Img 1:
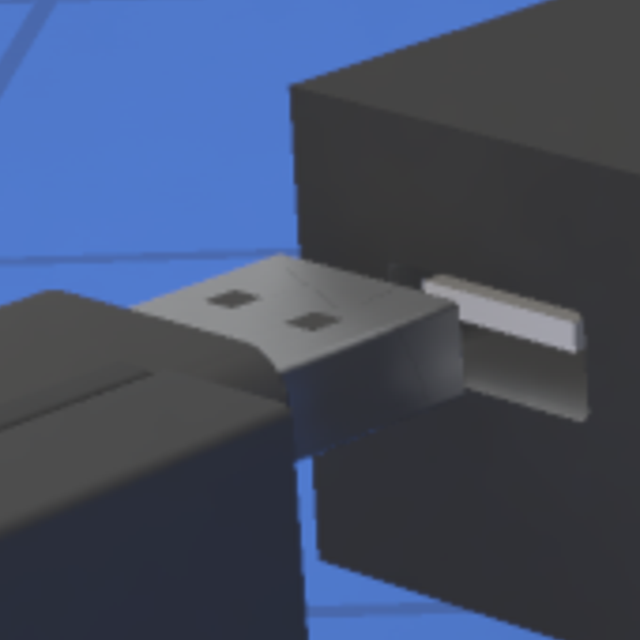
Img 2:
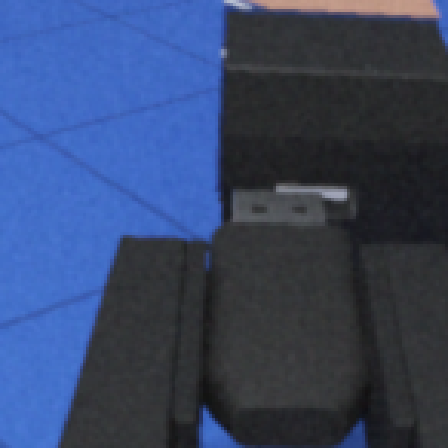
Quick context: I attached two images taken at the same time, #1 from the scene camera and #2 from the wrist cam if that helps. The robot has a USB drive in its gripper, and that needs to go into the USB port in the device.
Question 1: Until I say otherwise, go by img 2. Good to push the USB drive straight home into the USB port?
No. Move the USB drive 4.6 mm to the right and 1.2 mm further from the camera. Then push it straight in.
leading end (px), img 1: (373, 323)
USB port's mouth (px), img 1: (486, 340)
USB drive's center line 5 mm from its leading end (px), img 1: (288, 355)
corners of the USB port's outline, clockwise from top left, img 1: (387, 259), (583, 314), (589, 424), (393, 366)
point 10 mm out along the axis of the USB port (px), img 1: (318, 405)
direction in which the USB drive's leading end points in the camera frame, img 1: [0.65, -0.16, 0.74]
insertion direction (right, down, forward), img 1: [0.65, -0.16, 0.74]
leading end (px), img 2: (277, 205)
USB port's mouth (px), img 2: (311, 202)
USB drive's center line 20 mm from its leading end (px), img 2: (281, 282)
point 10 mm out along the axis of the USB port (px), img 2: (315, 237)
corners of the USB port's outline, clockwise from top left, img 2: (266, 183), (358, 187), (355, 219), (264, 216)
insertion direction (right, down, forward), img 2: [-0.03, -0.42, 0.91]
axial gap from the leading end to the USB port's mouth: 2.4 mm
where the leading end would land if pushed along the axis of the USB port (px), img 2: (277, 197)
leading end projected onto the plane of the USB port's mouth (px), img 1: (413, 308)
